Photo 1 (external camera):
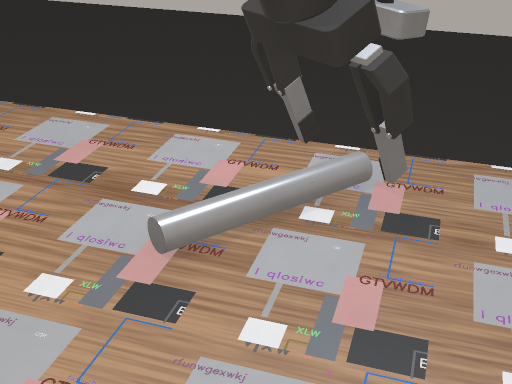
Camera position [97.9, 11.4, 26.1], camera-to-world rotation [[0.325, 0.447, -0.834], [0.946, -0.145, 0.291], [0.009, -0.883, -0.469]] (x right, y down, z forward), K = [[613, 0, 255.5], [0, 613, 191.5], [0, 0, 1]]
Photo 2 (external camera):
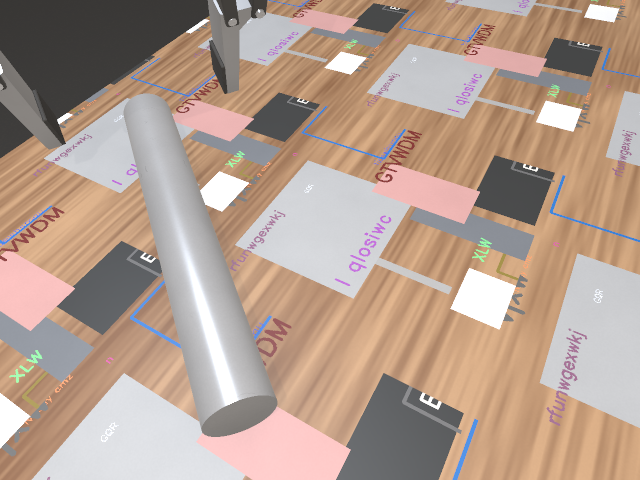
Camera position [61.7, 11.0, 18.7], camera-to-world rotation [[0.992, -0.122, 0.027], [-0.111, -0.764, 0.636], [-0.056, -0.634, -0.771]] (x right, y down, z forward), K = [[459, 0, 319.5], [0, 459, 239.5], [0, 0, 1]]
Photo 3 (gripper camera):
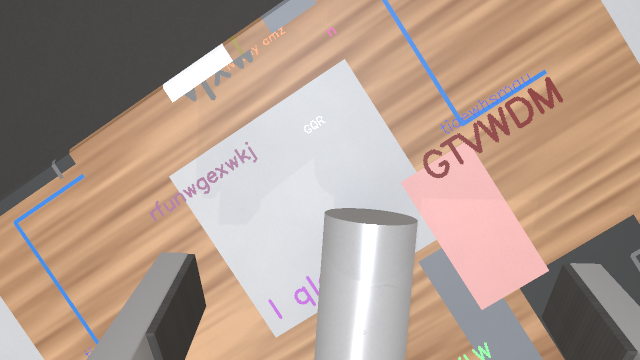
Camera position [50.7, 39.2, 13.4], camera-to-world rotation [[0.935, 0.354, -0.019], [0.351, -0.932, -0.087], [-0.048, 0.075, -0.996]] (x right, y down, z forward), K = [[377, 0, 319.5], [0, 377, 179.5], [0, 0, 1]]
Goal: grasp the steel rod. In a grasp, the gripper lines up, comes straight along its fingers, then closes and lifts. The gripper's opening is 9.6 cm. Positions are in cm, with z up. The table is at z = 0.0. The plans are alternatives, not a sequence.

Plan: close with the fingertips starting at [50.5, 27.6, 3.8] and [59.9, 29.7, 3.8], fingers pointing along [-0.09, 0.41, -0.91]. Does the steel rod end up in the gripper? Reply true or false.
false

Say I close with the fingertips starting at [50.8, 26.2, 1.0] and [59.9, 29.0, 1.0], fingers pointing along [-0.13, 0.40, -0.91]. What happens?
It's held firmly, and lifts cleanly.

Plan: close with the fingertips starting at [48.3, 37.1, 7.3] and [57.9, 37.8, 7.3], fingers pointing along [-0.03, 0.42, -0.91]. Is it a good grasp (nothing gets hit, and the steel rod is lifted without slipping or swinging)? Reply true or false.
false

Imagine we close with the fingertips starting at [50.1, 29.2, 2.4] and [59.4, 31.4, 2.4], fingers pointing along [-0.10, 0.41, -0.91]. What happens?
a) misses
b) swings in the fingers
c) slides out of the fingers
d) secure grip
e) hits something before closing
c

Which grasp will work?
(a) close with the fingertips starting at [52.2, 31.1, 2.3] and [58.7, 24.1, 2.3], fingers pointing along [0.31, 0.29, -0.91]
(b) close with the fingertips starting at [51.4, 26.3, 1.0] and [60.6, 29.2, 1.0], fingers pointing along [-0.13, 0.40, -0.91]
(b)

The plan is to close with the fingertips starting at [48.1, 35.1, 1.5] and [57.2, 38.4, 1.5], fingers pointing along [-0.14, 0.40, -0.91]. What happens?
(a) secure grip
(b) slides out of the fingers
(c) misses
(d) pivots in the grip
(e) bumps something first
d

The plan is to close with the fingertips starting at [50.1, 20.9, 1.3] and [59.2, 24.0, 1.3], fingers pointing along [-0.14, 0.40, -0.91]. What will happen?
It swings in the fingers, since they grip too far from its center of mass.

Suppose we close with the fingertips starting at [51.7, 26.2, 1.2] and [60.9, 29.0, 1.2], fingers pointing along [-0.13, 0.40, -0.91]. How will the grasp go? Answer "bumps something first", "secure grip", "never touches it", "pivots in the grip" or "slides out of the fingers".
secure grip
